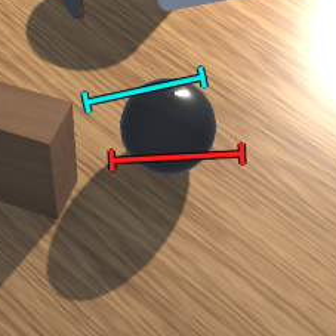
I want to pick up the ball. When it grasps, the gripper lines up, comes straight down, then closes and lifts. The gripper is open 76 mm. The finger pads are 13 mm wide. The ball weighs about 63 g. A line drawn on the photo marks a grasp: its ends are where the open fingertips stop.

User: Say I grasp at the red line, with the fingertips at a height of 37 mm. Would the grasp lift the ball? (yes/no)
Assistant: no
